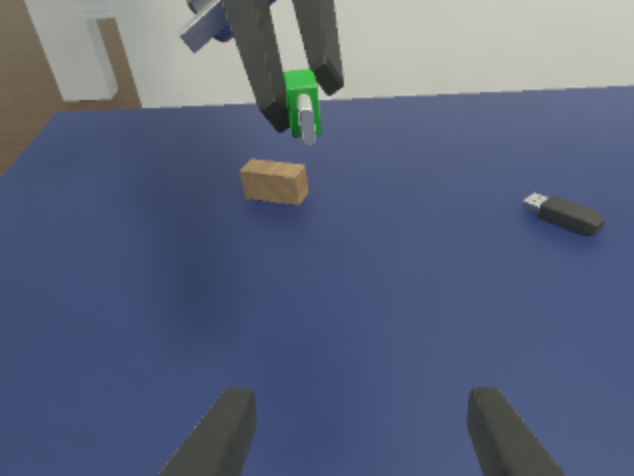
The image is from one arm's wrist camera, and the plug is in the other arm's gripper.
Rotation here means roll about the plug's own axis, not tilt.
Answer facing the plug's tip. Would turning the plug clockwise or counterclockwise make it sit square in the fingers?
Counterclockwise
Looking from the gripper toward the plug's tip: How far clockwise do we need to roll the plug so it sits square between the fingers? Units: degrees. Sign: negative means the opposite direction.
31
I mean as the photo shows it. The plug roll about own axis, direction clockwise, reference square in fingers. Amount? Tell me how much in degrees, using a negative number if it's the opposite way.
31
